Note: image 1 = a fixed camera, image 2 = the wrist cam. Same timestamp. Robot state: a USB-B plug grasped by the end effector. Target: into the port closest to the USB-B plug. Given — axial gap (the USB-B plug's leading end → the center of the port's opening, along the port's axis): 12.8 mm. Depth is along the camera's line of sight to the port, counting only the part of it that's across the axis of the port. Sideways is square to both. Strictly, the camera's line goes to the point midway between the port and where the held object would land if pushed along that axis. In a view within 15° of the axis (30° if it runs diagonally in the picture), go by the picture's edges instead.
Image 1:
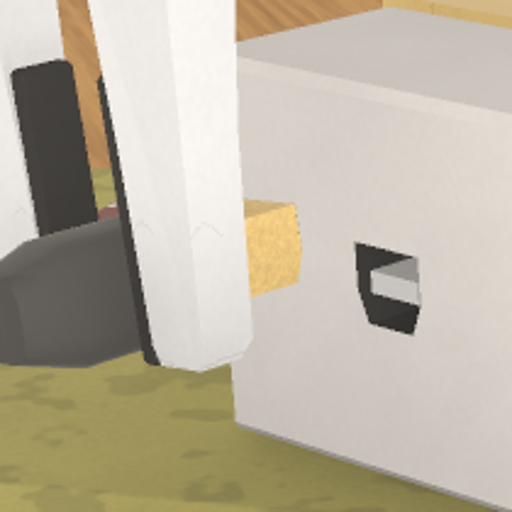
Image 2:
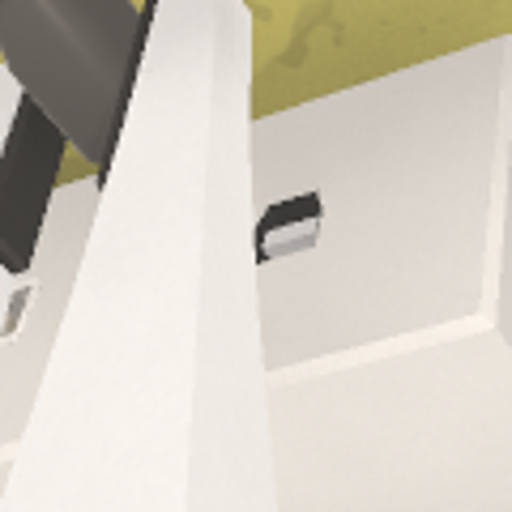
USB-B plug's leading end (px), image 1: (273, 240)
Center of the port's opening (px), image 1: (388, 289)
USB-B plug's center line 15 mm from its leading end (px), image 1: (142, 278)
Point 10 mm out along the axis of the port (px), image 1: (309, 315)
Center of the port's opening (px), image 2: (285, 227)
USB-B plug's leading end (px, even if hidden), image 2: (208, 201)
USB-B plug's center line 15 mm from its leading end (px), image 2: (119, 94)
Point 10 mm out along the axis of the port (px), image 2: (234, 163)
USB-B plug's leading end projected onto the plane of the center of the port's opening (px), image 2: (278, 285)
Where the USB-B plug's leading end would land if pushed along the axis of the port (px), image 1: (377, 209)
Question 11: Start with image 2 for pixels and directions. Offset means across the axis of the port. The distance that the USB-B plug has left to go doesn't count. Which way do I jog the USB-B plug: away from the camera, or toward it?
away
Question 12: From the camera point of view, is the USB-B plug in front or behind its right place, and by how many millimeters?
In front, 7 mm
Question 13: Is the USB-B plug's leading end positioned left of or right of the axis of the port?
Left
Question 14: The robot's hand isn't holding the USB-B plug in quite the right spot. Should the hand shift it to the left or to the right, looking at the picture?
It should shift it to the right.
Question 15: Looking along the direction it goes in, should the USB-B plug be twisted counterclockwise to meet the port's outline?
No.
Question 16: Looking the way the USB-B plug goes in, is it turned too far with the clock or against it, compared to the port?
Against it
